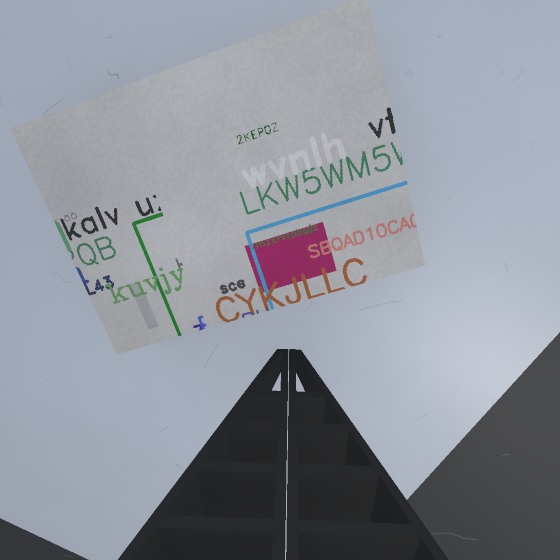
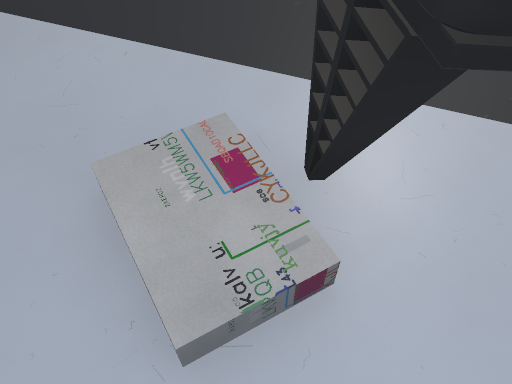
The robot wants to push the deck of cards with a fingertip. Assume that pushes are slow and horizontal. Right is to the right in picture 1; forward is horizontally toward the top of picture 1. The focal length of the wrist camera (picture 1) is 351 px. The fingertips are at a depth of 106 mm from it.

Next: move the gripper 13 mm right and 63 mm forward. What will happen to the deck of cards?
It slides, and turns counterclockwise by about 40° (seen from above).

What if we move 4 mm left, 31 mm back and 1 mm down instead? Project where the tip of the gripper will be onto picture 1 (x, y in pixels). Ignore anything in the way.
[274, 443]

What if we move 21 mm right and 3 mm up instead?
[362, 365]
